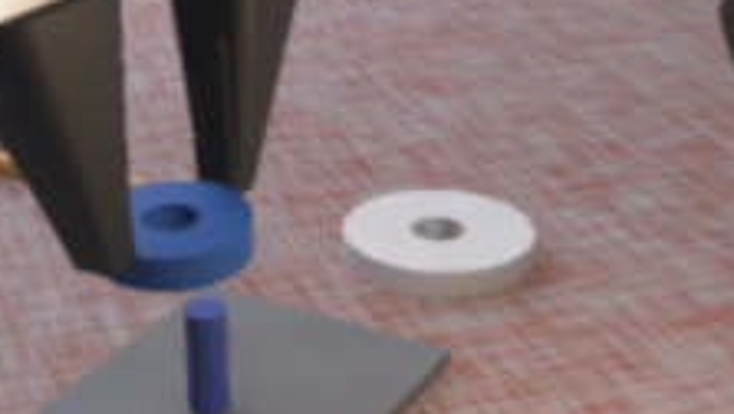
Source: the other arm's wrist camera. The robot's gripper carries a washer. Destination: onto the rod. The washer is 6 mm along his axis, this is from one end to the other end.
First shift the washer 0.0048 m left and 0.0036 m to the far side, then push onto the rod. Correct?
No. That move goes the wrong way. Tilt the washer's upper end 3° to the far side, pivoting on its lower end. Move the washer 0.0048 m right and 0.0036 m to the far side. Then slide it straight on.
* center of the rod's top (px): (205, 308)
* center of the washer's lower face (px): (173, 252)
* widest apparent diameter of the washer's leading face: 164 px
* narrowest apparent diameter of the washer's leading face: 79 px
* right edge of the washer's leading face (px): (254, 246)
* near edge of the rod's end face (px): (206, 318)
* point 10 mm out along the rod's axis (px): (203, 253)
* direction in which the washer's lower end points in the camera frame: [0.04, 0.80, 0.60]
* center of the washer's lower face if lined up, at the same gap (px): (203, 241)
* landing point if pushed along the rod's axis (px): (176, 319)
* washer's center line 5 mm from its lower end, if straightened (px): (171, 223)
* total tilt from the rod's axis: 3°
